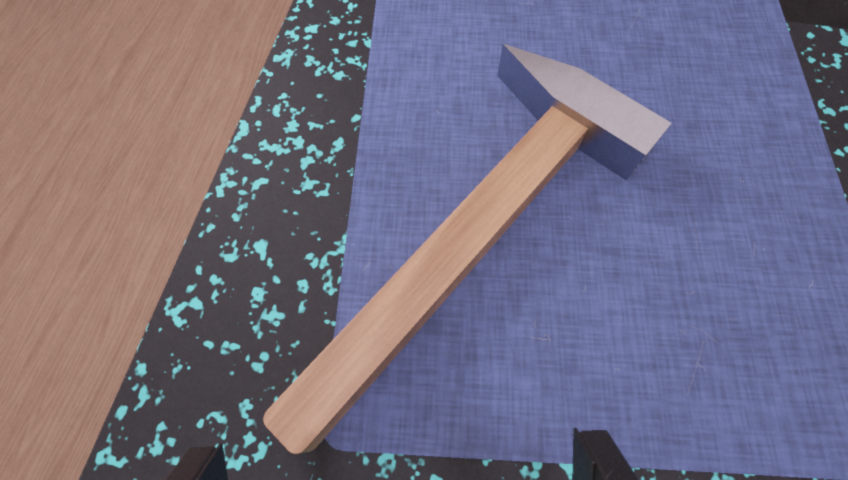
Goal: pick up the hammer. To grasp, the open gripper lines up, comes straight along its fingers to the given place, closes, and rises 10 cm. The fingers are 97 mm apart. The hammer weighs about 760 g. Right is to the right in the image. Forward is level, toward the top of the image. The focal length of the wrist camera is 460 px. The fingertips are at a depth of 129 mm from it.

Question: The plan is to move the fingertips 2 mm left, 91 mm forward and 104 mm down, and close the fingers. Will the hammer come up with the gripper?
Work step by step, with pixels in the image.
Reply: Open fingertips: [327, 279] and [498, 271]
Their height above the table: 18 mm
Way in: clear.
The fingers overlap it by 13 mm from their tips.
They meet a corner or a slope.
That's too steep for friction to hold.
Answer: No.
